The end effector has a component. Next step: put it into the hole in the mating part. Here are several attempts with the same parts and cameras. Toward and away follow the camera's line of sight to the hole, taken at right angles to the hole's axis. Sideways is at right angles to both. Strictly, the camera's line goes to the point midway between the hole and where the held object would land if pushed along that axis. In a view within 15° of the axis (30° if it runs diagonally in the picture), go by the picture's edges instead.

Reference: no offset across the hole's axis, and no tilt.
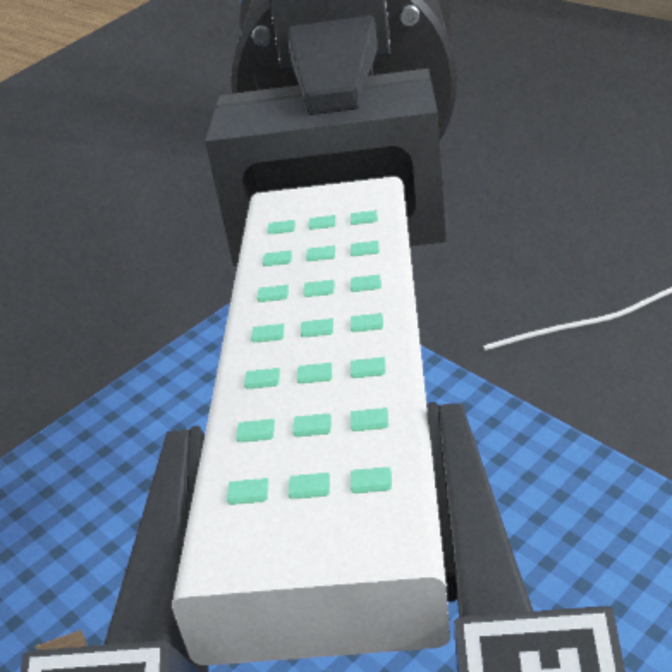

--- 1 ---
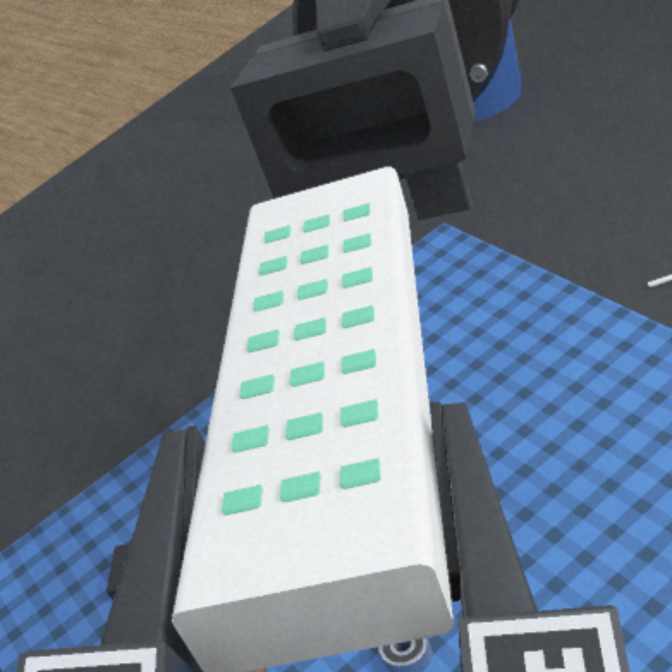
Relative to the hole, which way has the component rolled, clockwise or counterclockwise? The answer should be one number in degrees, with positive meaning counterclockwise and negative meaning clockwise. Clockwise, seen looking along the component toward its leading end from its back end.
-1
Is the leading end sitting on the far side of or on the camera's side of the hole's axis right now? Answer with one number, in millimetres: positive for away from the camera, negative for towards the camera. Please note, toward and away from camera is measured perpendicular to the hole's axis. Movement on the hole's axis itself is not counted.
+4.3
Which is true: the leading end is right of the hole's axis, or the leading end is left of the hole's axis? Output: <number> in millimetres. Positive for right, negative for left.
+3.5
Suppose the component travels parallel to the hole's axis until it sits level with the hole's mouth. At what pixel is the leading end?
[355, 146]
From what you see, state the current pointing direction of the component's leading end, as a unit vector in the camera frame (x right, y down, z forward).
[0.01, -0.61, 0.79]
